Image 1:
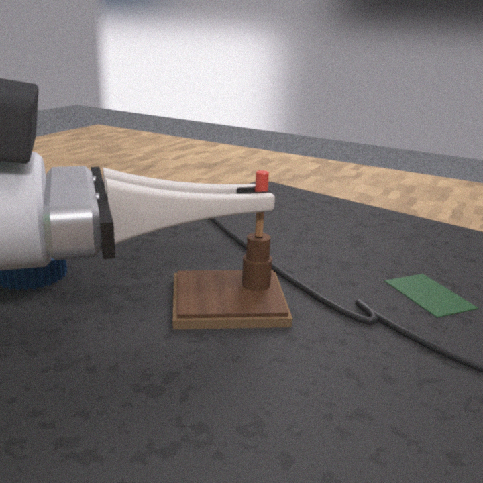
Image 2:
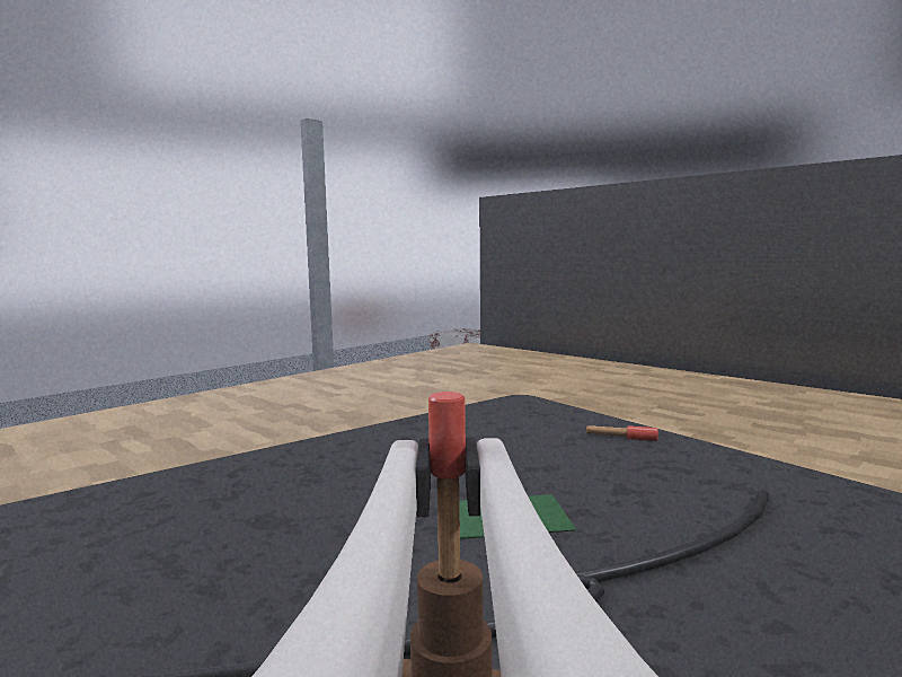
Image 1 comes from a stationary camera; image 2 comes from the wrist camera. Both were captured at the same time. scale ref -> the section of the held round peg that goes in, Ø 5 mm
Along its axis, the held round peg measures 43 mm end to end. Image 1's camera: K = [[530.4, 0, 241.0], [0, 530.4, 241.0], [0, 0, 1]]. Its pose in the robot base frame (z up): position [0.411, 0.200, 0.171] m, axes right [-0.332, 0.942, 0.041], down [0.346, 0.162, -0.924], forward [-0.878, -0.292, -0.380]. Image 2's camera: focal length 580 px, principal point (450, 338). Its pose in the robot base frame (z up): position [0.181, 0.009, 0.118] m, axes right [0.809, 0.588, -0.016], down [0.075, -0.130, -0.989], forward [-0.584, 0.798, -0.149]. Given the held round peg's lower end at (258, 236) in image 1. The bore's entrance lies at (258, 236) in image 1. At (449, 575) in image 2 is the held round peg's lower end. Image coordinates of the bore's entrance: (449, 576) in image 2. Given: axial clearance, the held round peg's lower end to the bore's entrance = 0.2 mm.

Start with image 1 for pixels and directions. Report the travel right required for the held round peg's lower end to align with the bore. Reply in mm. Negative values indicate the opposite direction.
+0.1
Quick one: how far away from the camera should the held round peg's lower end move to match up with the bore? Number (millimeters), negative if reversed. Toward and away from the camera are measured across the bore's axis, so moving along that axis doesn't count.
0.0
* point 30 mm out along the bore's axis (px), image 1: (261, 192)
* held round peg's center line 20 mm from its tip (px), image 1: (260, 207)
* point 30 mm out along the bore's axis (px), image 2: (447, 452)
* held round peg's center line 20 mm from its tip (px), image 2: (448, 494)
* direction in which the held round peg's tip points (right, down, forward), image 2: [0.02, 0.99, 0.15]
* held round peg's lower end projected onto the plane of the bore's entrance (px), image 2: (449, 576)
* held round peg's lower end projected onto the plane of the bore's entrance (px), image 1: (258, 236)
